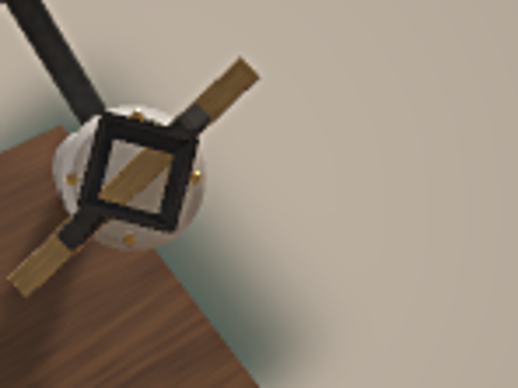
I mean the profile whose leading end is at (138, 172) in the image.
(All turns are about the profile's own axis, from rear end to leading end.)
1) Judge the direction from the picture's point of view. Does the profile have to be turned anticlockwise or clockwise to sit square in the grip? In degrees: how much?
clockwise, 31.8 degrees
